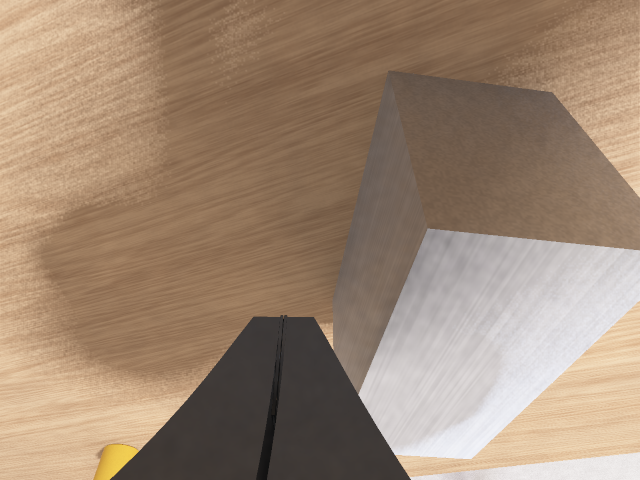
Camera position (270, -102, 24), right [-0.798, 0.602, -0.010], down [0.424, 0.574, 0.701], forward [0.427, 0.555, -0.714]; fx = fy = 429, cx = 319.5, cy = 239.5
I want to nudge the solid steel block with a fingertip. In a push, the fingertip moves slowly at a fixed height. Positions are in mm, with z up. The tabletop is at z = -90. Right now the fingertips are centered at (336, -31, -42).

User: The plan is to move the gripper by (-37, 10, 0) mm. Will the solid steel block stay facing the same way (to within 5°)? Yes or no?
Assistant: No
